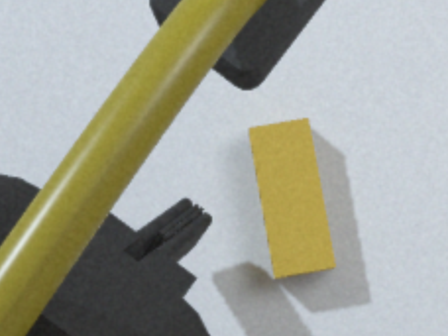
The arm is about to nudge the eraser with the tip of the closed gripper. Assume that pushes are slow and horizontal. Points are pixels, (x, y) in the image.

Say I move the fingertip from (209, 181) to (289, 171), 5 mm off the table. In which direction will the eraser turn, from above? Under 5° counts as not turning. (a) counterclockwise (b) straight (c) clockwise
c
